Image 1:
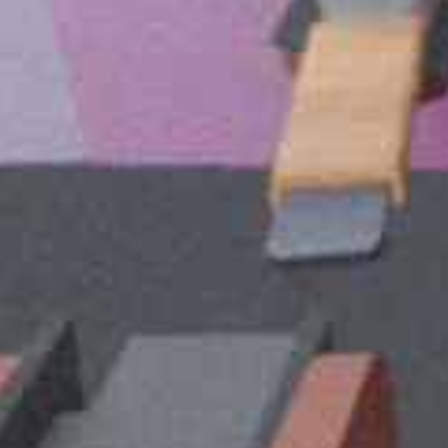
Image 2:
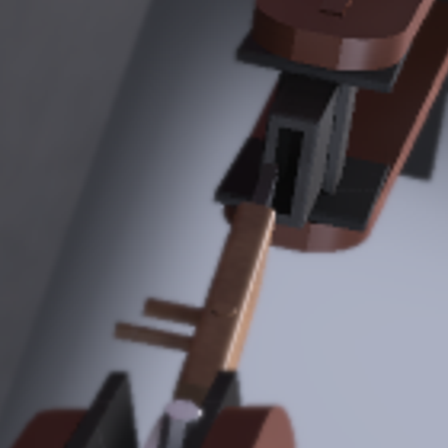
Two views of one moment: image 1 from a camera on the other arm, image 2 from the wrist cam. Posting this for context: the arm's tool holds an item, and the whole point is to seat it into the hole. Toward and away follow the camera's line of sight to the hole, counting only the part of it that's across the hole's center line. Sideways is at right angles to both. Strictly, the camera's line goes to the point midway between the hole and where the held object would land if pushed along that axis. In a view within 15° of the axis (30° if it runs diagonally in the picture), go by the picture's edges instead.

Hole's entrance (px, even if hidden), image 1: (228,366)
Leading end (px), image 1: (322,260)
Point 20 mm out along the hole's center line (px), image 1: (277,257)
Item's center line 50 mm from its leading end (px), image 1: (369,30)
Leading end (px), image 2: (265,196)
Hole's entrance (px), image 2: (284,171)
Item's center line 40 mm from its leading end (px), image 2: (203,389)
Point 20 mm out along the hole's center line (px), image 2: (251,238)
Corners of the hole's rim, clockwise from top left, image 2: (279,126), (304,131), (290,216), (265,211)
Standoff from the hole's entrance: 18 mm
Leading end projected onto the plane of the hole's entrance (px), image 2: (295,139)
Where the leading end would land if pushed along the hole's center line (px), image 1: (283,359)
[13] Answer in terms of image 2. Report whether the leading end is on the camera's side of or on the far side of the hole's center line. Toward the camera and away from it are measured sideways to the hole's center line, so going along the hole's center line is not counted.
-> Camera's side
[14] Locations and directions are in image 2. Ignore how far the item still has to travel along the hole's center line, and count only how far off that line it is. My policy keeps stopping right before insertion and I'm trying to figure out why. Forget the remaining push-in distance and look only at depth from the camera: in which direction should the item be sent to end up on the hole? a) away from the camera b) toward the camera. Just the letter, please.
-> a
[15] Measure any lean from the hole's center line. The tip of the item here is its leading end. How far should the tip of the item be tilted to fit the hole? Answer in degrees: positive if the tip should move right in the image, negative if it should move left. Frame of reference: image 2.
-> +4.7°
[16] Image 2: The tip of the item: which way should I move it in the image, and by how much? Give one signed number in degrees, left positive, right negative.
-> -4.7°
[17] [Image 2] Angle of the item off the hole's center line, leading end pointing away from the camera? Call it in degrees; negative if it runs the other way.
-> -3.1
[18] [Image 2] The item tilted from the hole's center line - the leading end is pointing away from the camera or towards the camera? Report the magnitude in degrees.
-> Towards, 3.1°
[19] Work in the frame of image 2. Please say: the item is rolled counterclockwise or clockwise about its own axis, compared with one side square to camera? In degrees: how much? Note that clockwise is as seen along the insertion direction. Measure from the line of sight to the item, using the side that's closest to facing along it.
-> Counterclockwise, 5.4°
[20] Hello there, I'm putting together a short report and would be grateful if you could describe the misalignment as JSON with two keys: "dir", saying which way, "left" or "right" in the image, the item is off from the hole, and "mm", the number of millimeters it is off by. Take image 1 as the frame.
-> {"dir": "right", "mm": 4}
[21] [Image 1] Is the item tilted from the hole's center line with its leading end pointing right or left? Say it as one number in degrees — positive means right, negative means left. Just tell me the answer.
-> 5.4
